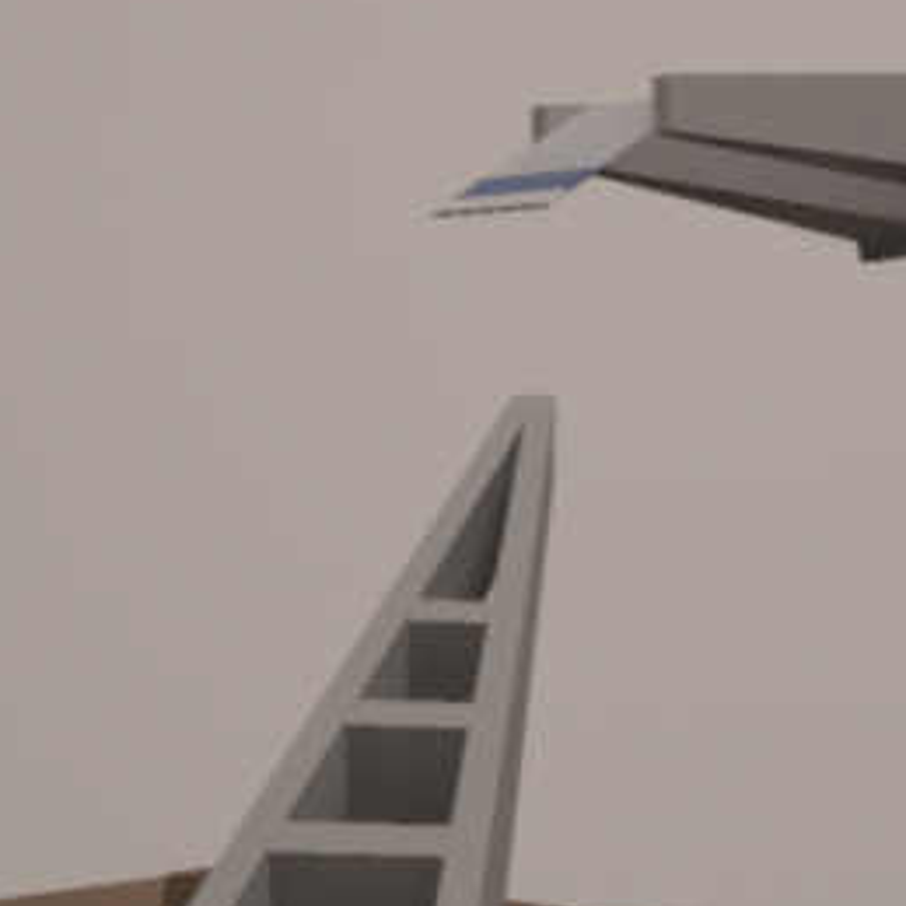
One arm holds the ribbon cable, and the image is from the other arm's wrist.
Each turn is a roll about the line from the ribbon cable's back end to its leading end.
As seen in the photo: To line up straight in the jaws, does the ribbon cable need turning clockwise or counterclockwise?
counterclockwise
